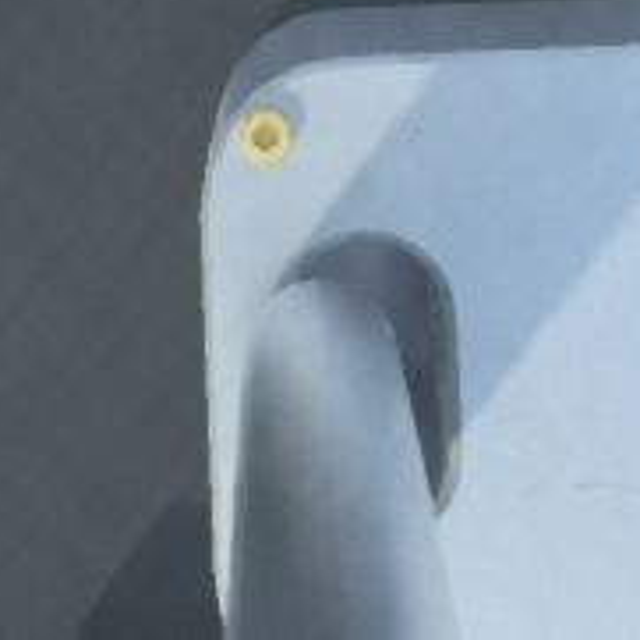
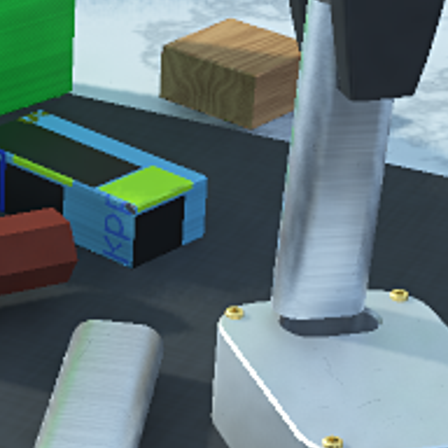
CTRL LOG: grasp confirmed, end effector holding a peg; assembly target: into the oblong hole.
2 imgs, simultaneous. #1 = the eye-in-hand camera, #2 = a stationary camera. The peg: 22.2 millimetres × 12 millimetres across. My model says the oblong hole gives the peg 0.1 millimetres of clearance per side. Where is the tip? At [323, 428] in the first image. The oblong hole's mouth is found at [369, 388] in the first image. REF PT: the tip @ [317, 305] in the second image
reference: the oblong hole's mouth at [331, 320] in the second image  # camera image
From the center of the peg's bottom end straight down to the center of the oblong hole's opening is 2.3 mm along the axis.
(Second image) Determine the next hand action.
Tilt the peg's back end 2° left, pivoting on its tip. Shift the peg 3 mm right and 3 mm toward the camera. Then slide it straight in.
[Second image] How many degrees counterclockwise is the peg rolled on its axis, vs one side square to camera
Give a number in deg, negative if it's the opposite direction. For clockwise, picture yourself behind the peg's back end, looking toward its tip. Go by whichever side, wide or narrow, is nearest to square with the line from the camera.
25
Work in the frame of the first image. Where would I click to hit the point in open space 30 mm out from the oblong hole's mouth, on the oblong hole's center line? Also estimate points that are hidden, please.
[391, 587]
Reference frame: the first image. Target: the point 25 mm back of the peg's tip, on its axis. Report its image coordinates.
[334, 585]
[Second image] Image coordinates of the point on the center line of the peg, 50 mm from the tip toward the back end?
[344, 103]
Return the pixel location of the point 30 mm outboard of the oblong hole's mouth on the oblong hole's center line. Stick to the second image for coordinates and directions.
[342, 200]
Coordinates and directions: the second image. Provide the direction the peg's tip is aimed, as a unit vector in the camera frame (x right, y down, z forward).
[-0.06, 0.90, 0.43]
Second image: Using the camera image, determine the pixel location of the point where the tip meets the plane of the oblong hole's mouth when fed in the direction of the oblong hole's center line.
[316, 314]
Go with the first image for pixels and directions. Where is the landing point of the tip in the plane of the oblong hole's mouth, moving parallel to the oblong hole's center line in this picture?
[323, 416]
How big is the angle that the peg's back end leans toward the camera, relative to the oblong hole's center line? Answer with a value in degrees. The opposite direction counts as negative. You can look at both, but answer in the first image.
2
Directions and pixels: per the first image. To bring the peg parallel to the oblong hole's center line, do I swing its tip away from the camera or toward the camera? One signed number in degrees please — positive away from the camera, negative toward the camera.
-2
